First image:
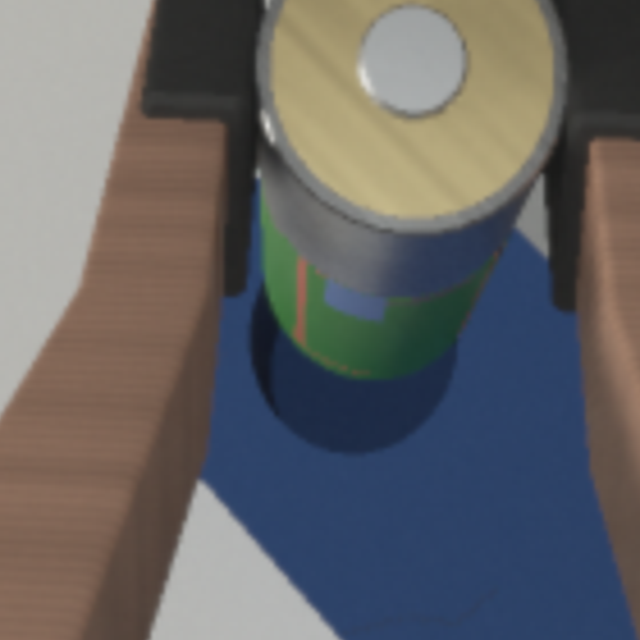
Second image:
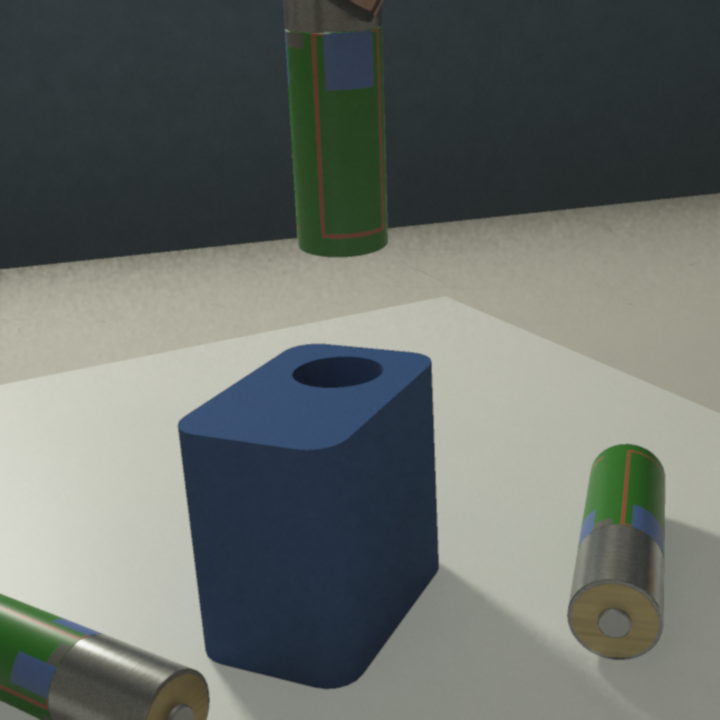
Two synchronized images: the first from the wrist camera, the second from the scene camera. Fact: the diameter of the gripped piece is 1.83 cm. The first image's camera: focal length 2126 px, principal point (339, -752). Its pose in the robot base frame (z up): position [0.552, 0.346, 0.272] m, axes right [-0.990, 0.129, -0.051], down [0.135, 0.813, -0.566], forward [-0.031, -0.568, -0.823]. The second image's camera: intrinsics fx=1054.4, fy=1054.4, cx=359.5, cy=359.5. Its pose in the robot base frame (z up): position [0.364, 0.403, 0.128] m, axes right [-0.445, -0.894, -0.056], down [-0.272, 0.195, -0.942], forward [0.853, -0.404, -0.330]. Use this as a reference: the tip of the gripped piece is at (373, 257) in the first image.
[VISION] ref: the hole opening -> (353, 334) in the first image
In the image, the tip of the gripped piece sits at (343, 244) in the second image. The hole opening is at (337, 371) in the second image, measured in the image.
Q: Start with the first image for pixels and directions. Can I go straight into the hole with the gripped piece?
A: No. Swing the gripped piece's back end 4.2 deg left, pivoting on its lower end. Move the gripped piece 2.9 mm left and 2.1 mm down in the image. Then slide it straight in.
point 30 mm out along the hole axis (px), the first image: (336, 281)
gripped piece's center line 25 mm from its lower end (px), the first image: (385, 198)
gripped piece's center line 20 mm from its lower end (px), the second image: (338, 146)
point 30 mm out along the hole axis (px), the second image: (328, 234)
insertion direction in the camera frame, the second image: [0.06, 0.94, 0.33]
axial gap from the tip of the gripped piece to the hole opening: 28.0 mm
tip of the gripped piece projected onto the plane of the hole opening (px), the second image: (351, 374)
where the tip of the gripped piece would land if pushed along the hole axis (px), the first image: (384, 309)

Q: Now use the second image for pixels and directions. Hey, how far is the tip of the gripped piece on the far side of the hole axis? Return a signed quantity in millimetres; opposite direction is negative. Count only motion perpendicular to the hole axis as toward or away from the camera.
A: -2.2

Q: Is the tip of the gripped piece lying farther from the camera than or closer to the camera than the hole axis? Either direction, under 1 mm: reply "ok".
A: closer
